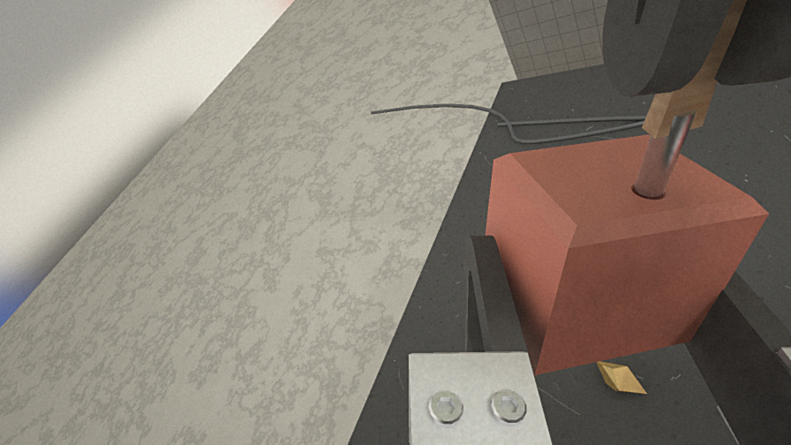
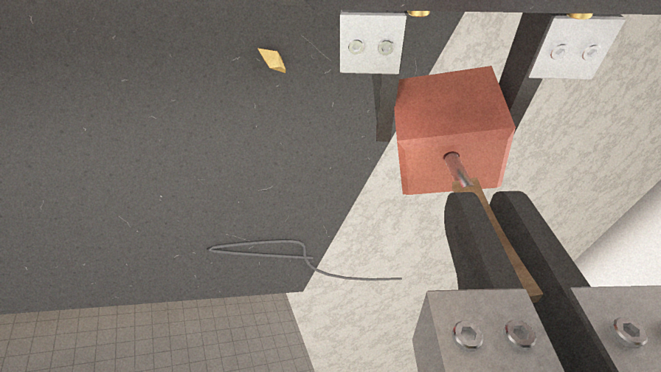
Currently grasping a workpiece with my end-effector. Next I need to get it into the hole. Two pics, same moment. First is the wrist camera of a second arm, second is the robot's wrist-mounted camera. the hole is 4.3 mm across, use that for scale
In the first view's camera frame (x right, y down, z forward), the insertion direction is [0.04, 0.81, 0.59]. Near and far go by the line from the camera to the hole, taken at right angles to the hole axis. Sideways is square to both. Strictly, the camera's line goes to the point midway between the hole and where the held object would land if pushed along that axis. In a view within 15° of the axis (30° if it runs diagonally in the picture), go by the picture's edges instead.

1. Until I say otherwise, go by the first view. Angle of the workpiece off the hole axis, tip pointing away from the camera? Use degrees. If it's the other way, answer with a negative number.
12

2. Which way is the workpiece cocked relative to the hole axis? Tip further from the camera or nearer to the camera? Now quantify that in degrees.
Further, 12°

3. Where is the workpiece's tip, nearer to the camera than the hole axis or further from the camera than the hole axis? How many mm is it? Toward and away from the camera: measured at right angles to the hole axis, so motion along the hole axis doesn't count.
0.0 mm

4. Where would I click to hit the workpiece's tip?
(649, 188)

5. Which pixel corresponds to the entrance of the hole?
(648, 191)

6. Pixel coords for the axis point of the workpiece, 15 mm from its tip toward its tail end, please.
(681, 99)

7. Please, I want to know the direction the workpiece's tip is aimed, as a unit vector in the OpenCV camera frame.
[0.16, 0.68, 0.71]

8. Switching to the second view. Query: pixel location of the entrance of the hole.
(451, 157)

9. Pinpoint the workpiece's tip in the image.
(451, 158)

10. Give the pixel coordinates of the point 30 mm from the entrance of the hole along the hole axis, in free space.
(469, 249)

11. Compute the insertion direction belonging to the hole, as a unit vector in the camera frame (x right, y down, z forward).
[0.06, -0.78, 0.62]

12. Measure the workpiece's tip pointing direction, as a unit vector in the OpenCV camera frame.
[-0.06, -0.66, 0.74]

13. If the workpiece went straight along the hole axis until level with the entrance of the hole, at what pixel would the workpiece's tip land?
(451, 157)

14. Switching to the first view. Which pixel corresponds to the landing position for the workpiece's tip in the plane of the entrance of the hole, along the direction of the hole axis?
(648, 191)
